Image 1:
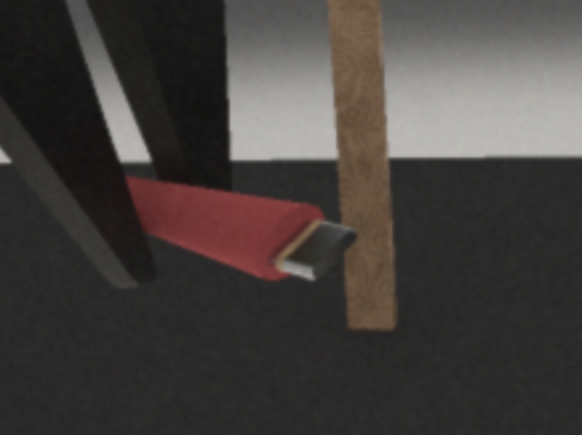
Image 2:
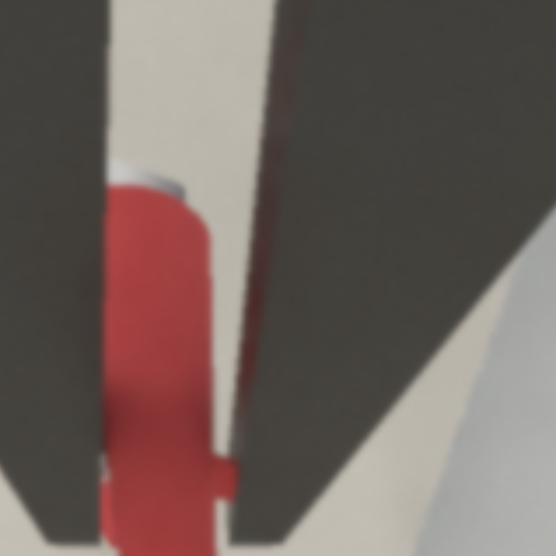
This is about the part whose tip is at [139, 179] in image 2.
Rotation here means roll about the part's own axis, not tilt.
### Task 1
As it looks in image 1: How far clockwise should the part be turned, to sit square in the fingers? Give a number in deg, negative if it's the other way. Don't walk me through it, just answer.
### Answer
+21.3
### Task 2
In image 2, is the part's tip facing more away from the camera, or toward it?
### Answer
away
